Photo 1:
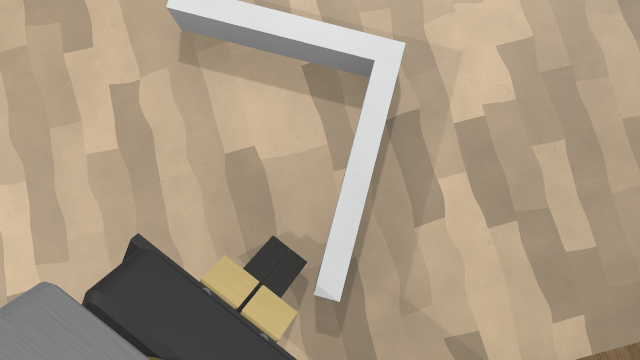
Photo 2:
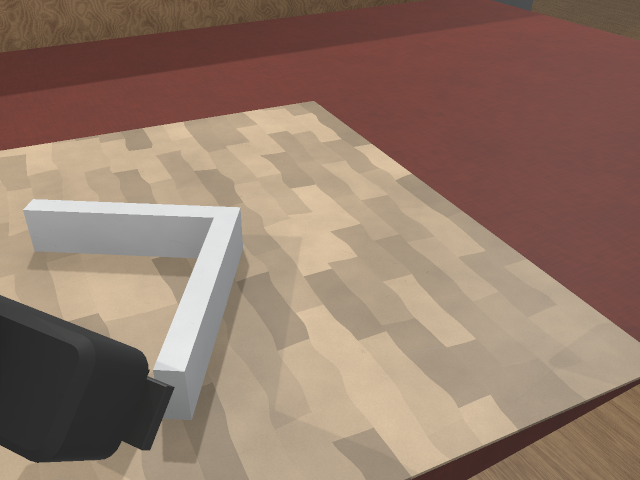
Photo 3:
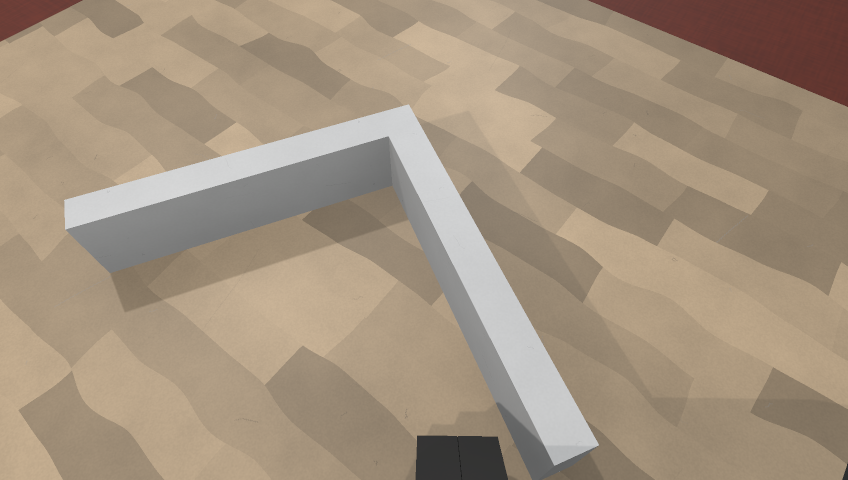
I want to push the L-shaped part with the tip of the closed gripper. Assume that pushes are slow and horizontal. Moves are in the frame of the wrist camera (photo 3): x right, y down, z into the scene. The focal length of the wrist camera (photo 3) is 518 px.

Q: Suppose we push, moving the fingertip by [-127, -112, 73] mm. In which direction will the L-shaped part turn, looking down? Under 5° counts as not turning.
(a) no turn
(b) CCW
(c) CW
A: c

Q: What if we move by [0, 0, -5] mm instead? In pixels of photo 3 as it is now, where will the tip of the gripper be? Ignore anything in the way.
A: [457, 464]

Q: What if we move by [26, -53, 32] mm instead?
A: [521, 281]

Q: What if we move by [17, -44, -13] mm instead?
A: [518, 325]

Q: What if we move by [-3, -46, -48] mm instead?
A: [454, 341]
